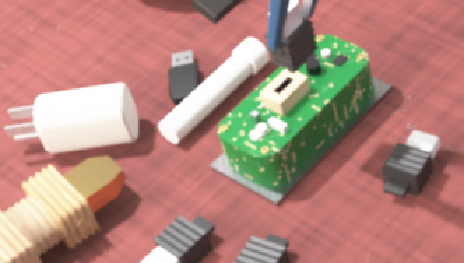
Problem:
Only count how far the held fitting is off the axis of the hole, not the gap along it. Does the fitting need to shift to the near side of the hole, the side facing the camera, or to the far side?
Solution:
far

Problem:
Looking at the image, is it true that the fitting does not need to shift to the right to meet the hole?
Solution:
Yes
